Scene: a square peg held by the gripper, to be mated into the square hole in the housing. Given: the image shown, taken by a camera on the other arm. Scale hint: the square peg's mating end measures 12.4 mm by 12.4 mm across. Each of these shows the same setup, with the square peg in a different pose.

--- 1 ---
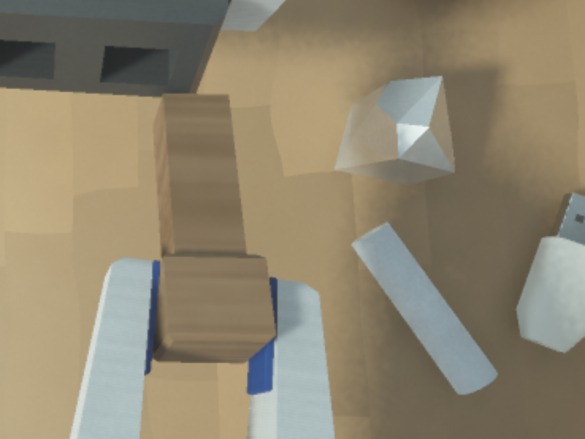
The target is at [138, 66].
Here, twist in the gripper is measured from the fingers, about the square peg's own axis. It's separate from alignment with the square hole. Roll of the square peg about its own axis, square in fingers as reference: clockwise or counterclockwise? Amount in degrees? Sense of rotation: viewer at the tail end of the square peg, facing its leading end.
0°
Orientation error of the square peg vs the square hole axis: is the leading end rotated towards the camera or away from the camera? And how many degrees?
Away, 3°
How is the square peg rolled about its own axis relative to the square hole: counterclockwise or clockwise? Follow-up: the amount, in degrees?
Clockwise, 2°
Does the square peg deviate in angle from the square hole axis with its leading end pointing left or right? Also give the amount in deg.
Left, 4°
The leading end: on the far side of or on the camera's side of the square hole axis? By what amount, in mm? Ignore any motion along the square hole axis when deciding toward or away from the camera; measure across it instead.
Far side, 16 mm
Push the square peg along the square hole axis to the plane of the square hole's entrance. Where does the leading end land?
[189, 106]

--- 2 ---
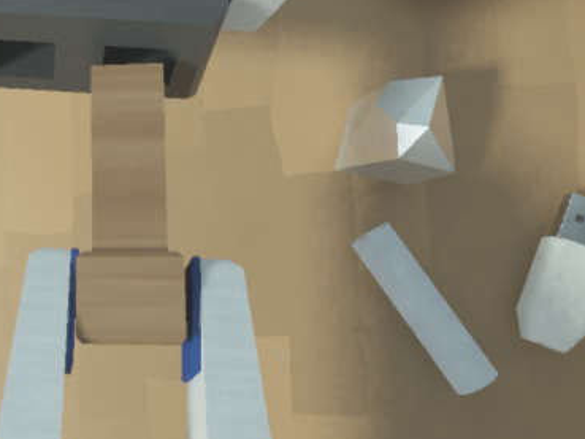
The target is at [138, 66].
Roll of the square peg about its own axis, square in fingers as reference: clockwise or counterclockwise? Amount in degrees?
Counterclockwise, 7°
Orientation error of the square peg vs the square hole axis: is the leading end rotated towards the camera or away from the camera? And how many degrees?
Towards, 11°
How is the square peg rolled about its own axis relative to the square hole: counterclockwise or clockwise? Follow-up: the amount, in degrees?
Counterclockwise, 7°
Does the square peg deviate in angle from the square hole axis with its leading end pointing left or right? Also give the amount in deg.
Left, 2°
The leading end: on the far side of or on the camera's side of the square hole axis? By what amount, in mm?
Far side, 1 mm
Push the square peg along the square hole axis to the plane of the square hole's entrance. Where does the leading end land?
[128, 68]

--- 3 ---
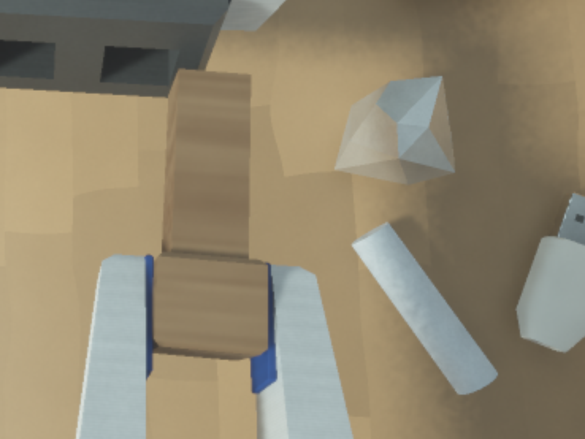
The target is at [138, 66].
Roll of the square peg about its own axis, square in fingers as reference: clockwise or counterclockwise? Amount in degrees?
0°
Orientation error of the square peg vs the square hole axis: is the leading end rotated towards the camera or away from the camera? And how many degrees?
Towards, 6°
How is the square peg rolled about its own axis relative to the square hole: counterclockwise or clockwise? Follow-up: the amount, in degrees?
0°
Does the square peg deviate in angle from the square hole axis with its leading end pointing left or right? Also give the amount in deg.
Right, 2°
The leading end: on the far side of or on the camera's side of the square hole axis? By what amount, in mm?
Far side, 3 mm
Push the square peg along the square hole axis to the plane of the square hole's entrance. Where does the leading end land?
[207, 73]
